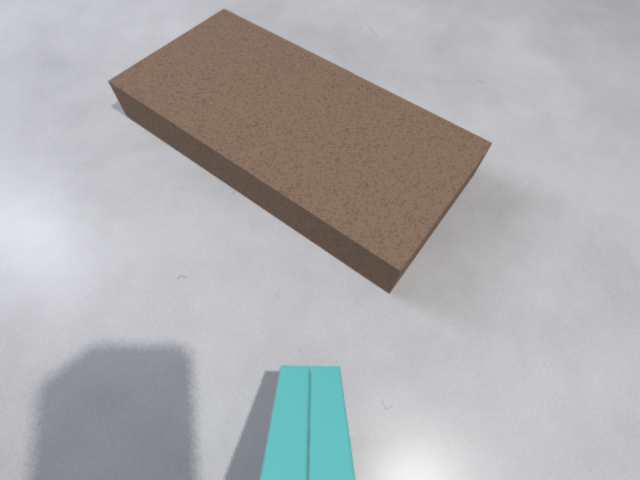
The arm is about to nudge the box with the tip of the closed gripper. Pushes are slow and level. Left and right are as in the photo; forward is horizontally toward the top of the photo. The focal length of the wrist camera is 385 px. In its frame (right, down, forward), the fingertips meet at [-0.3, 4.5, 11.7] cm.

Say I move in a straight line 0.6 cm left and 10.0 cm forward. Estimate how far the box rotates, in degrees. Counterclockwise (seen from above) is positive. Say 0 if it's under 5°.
17

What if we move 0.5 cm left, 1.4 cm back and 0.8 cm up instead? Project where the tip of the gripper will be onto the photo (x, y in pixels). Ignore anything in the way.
[289, 439]

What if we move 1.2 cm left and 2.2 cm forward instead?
[273, 316]

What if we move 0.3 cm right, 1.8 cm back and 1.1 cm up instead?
[319, 455]

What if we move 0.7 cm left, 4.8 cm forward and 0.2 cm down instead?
[293, 250]

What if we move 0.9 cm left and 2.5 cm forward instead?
[285, 308]
